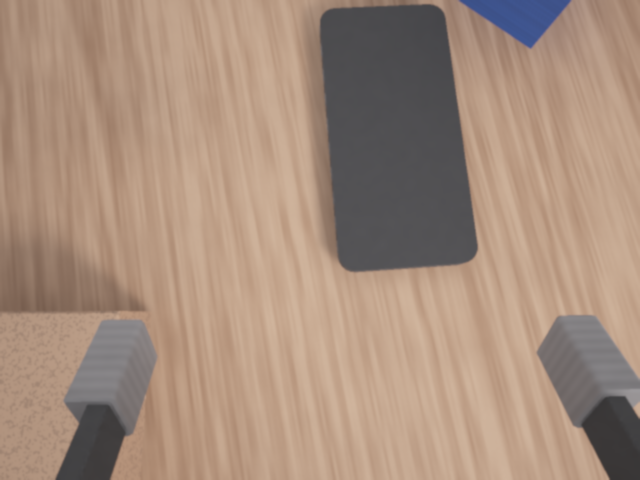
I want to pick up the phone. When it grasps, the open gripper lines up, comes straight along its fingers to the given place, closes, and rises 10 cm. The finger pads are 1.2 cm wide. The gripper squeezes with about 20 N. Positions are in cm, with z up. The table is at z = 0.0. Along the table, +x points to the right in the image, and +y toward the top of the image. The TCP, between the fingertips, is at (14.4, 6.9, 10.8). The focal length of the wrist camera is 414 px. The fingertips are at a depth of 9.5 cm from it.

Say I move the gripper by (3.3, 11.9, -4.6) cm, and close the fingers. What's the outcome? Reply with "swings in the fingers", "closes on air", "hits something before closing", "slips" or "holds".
closes on air

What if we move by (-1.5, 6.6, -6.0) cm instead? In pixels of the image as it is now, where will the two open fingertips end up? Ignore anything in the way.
(182, 158) and (408, 159)

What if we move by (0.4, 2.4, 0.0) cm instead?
(175, 233) and (550, 232)

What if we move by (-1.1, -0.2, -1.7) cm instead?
(133, 343) and (469, 339)

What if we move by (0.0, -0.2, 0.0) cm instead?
(151, 348) and (545, 343)
